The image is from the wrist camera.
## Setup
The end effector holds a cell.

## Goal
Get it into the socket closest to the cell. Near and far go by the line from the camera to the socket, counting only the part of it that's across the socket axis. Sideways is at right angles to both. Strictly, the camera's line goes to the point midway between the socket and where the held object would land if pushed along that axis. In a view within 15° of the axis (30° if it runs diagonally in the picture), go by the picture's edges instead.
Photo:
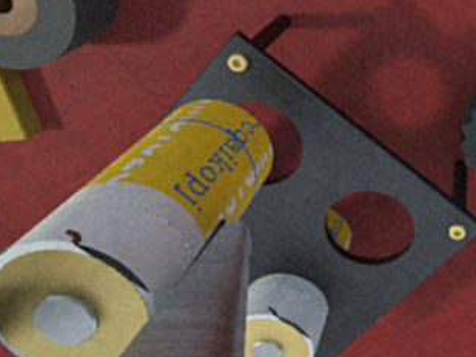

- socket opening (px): (254, 145)
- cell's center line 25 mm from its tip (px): (160, 213)
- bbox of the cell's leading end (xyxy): [161, 99, 273, 196]
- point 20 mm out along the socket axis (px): (223, 187)
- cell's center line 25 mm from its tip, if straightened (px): (160, 217)
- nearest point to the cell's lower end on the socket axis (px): (224, 185)
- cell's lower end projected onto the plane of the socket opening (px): (249, 112)
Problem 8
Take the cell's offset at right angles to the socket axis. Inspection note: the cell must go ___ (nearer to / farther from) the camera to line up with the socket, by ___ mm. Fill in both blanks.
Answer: Farther from, 7.7 mm
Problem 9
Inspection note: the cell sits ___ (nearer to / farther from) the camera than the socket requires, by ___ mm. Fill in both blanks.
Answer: Nearer to, 7.7 mm
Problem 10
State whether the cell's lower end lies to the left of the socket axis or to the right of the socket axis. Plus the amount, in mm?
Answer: left, 6.5 mm
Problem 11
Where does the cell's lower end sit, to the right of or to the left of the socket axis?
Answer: left
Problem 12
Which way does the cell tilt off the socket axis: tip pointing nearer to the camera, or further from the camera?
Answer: further
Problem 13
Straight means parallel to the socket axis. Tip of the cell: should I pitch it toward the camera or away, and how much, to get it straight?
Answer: Toward, 2°
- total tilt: 2°
